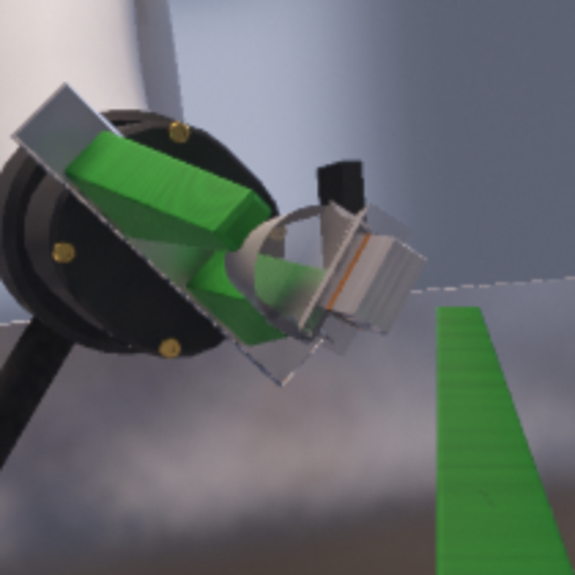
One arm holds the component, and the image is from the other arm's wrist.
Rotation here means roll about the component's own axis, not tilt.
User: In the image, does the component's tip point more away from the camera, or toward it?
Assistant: toward
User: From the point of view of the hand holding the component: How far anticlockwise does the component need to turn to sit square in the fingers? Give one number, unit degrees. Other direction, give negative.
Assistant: 13
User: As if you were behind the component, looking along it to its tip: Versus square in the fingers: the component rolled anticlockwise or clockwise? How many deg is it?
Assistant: clockwise, 13 deg
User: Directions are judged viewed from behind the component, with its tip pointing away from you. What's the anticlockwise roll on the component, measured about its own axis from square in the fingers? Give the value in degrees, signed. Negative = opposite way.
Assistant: -13
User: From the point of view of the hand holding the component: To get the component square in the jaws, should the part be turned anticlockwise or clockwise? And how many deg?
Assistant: anticlockwise, 13 deg
